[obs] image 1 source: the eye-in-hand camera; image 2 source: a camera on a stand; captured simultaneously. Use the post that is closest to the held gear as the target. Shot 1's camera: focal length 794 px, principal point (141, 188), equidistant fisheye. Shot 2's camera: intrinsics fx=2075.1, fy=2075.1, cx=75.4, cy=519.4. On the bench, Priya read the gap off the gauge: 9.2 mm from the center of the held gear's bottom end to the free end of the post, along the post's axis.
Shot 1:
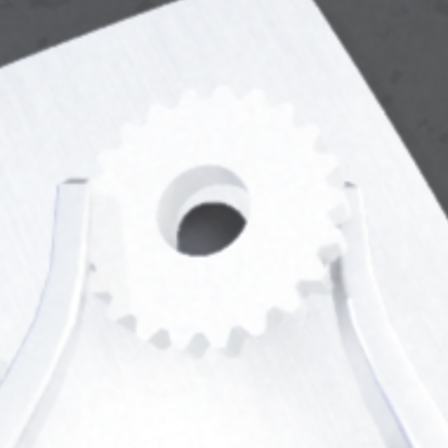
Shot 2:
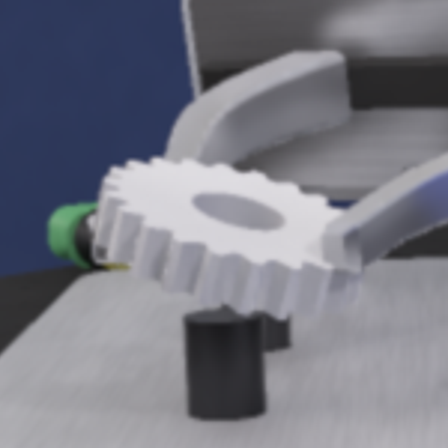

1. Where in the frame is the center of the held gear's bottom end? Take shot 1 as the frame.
(217, 228)

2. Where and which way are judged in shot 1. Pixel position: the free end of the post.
(214, 235)

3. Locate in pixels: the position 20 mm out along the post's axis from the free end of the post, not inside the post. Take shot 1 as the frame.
(222, 195)

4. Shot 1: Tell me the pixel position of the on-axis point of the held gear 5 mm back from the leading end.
(209, 218)

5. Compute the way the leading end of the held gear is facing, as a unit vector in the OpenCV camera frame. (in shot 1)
[0.36, 0.38, 0.85]

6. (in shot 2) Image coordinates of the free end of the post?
(222, 315)

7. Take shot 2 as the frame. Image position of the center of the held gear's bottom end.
(226, 259)

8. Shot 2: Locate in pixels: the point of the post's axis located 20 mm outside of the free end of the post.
(217, 197)

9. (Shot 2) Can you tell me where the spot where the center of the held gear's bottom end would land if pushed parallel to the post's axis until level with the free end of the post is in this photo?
(228, 313)

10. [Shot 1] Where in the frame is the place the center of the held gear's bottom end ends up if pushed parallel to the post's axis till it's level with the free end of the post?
(214, 244)

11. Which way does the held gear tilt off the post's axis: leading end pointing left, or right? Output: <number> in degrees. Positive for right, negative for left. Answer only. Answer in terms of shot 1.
20

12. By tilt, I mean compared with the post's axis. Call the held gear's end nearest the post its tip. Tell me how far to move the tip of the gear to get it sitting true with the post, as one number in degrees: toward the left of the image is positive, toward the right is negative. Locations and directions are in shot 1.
20°

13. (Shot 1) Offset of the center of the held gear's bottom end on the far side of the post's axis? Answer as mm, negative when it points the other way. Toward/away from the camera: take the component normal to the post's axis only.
-1.8

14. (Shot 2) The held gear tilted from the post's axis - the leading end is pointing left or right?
Left

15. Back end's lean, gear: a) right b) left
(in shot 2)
a
